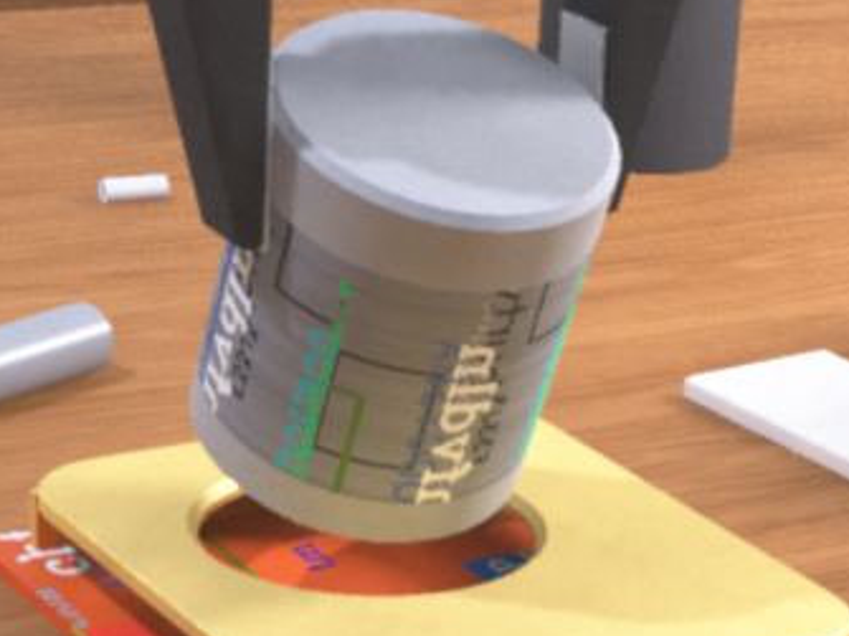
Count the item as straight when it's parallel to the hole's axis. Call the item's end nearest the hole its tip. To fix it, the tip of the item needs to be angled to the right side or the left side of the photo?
It needs to be angled to the right side.
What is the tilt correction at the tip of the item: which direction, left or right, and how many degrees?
Right, 10°
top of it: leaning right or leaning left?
right
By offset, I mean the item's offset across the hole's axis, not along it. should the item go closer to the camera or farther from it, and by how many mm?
closer to the camera, 2.5 mm
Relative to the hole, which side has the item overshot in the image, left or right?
Left
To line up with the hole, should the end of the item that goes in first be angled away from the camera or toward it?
toward
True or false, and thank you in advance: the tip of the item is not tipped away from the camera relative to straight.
False
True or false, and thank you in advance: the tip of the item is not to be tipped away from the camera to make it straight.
True
